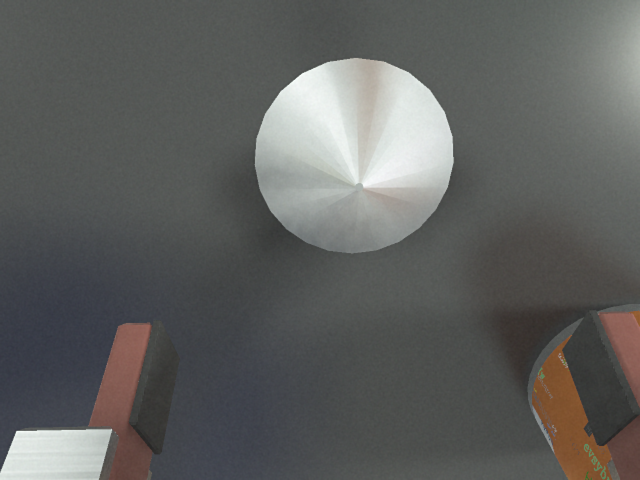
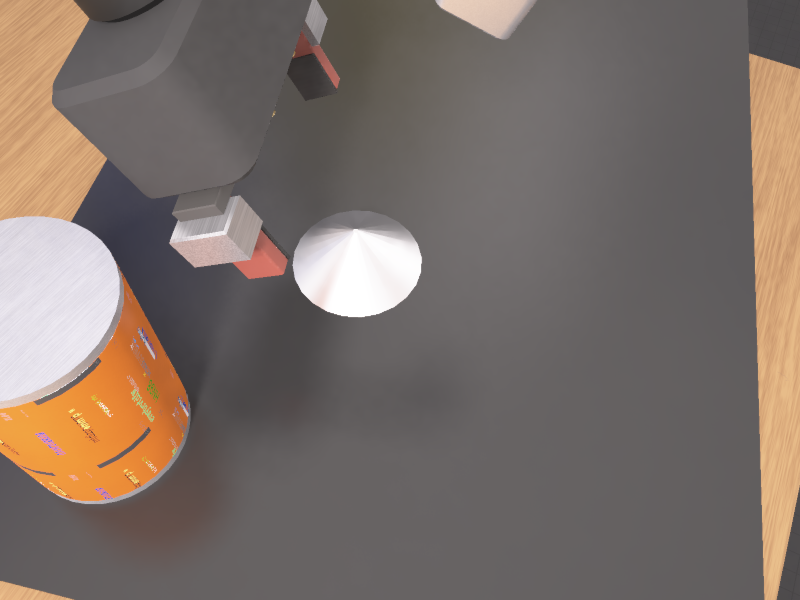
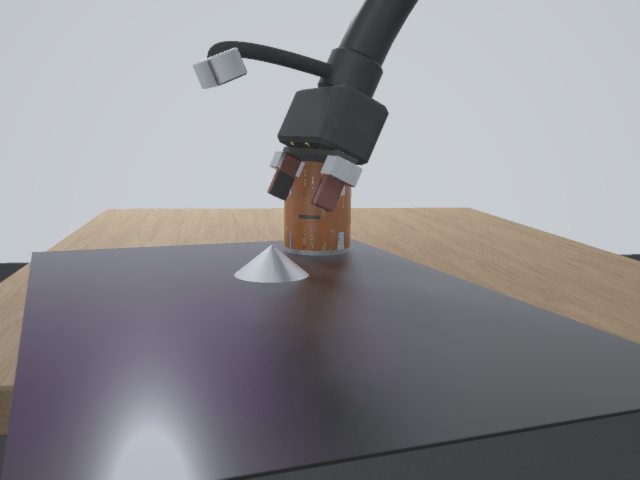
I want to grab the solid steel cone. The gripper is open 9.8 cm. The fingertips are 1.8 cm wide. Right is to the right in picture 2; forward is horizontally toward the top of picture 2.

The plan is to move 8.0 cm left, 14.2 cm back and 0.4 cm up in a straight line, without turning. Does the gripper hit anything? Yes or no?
Yes
